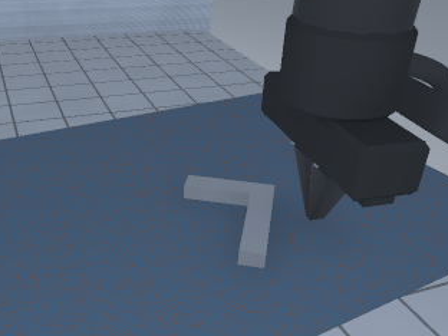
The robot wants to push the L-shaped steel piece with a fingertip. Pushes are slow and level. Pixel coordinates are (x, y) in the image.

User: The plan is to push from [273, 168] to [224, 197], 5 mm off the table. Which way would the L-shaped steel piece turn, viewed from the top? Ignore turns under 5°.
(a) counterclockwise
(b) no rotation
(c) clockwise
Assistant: a
